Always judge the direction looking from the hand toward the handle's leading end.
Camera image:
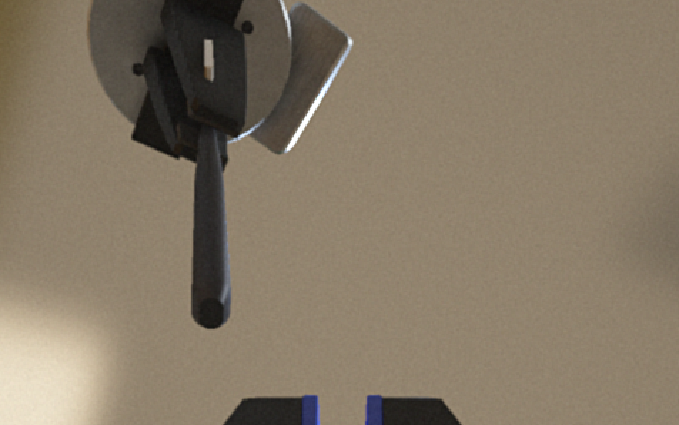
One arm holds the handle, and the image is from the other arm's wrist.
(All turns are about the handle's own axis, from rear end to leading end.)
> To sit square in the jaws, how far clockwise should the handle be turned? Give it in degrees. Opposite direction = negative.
-21

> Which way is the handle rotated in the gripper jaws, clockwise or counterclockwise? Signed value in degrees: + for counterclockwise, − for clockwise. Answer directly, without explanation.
-21
